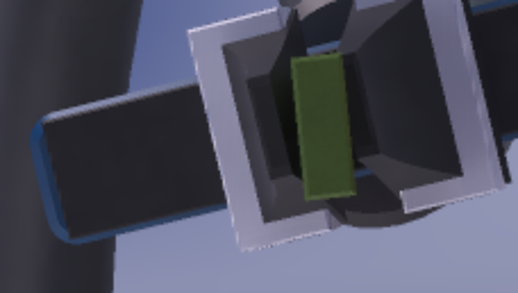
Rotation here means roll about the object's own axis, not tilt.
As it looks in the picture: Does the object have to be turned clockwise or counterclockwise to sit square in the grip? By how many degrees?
counterclockwise, 7°

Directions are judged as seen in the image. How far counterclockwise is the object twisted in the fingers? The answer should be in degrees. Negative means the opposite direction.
-7

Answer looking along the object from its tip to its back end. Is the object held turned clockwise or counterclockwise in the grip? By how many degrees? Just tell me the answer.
clockwise, 7°

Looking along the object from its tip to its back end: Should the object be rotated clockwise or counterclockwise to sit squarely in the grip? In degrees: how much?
counterclockwise, 7°
